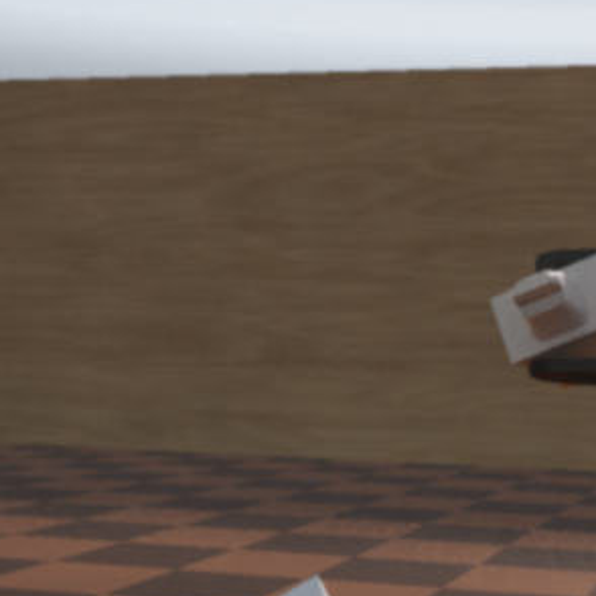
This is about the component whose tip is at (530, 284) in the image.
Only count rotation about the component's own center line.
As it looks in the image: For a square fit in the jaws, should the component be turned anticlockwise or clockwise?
Clockwise
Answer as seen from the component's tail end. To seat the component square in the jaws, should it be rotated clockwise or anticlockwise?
Anticlockwise
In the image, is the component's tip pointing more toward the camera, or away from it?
Toward
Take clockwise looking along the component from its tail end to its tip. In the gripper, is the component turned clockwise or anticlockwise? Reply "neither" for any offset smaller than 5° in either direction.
Clockwise
